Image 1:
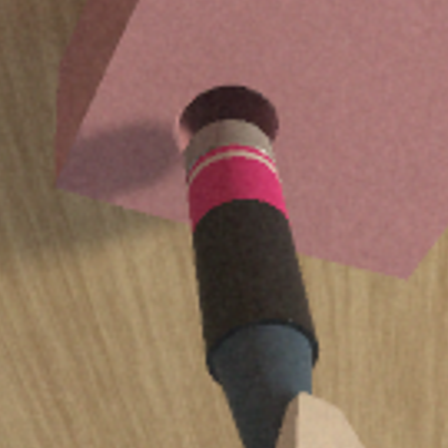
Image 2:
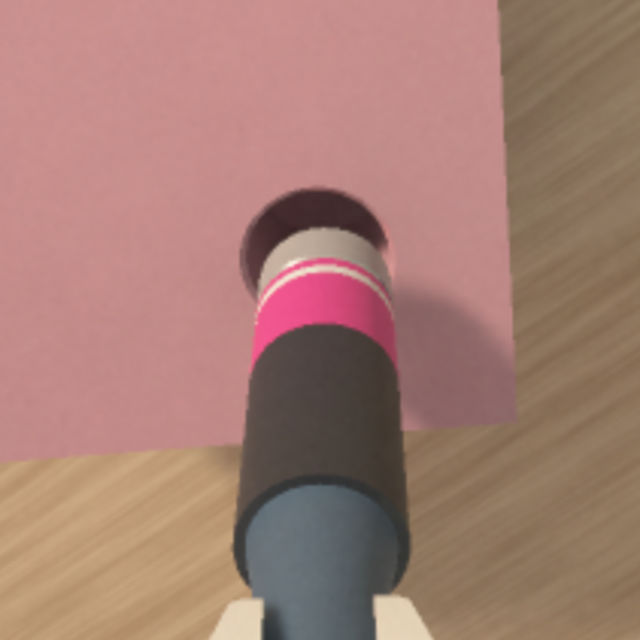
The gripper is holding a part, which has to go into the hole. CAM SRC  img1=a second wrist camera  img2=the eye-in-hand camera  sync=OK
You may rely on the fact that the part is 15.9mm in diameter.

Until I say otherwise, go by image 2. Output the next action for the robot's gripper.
Tilt the part's tail end 3° closer to the camera, pivoting on its leading end. Move the part 1.0 mm left. Then guide it straight in.
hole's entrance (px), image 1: (226, 129)
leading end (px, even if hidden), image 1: (227, 153)
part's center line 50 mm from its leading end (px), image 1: (263, 362)
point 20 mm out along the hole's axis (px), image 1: (242, 198)
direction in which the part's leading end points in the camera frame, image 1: [-0.16, -0.55, 0.82]
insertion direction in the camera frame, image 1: [-0.19, -0.58, 0.79]
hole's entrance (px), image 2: (317, 259)
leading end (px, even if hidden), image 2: (325, 283)
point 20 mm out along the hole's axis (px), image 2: (317, 334)
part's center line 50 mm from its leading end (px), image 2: (321, 554)
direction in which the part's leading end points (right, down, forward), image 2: [0.00, -0.38, 0.93]
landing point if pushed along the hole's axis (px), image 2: (325, 260)
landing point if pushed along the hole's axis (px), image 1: (223, 132)
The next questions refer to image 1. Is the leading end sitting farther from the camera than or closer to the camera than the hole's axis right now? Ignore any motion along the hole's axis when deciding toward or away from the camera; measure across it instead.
farther
